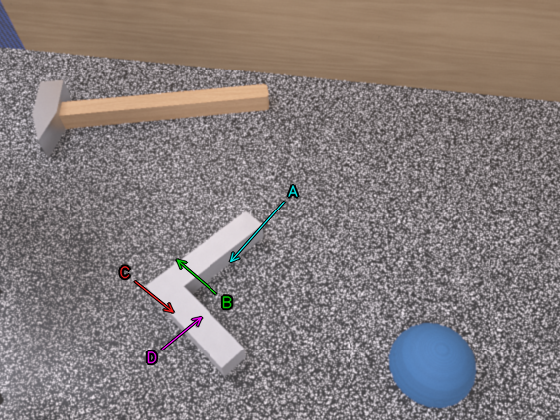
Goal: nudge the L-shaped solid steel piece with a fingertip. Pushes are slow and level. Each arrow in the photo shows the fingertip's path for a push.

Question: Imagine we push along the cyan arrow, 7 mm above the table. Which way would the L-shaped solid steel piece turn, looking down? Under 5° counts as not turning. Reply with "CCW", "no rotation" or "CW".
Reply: no rotation
